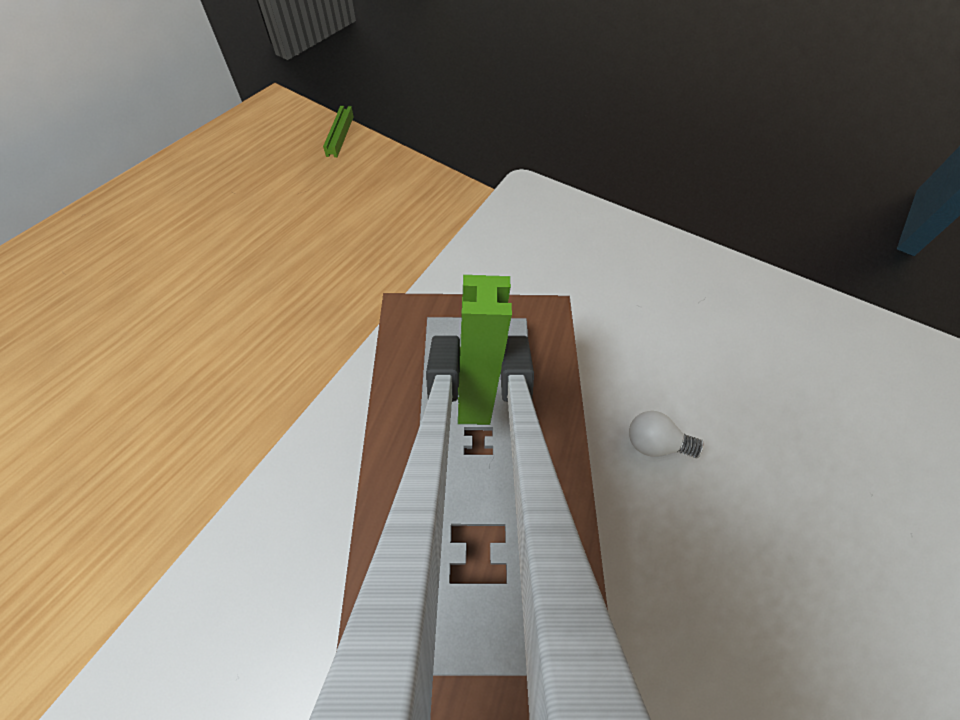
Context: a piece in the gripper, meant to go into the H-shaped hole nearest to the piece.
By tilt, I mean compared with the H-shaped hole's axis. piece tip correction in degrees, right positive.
2
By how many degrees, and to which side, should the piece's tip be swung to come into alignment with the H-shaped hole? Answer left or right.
2 degrees, right
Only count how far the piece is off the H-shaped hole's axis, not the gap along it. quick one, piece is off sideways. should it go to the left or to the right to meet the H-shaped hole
to the right
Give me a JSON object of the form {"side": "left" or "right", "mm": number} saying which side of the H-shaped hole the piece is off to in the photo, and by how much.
{"side": "left", "mm": 2}
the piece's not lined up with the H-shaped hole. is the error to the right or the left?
to the left
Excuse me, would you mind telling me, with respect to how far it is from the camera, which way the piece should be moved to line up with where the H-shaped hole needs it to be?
Farther from the camera
